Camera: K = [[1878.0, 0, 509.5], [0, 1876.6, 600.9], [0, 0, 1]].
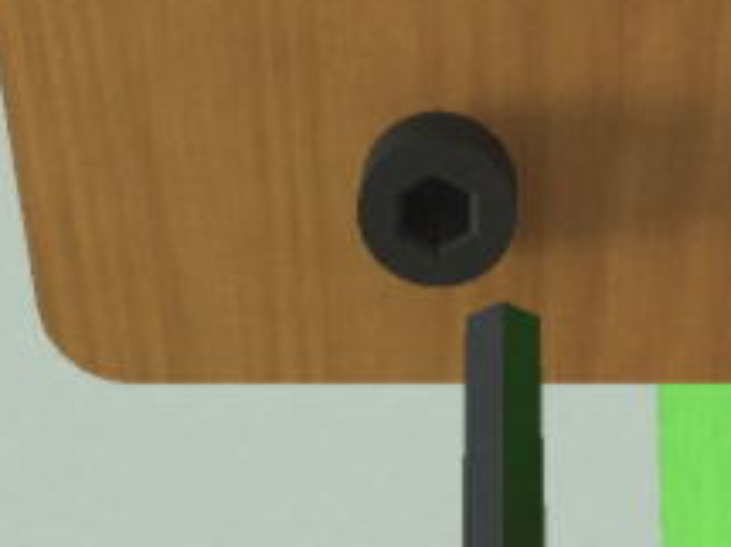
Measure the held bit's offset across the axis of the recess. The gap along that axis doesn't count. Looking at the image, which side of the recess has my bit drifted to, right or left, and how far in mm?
Right, 7.5 mm
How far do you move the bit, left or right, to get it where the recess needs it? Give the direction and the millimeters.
7.5 mm left
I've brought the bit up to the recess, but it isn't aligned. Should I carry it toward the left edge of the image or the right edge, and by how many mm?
The left edge, 7.5 mm
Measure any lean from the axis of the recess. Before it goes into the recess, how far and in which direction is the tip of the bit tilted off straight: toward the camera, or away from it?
14° toward the camera
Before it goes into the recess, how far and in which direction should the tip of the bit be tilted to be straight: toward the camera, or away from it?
14° away from the camera
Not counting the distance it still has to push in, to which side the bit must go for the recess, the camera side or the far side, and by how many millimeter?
To the far side, 8.1 mm.
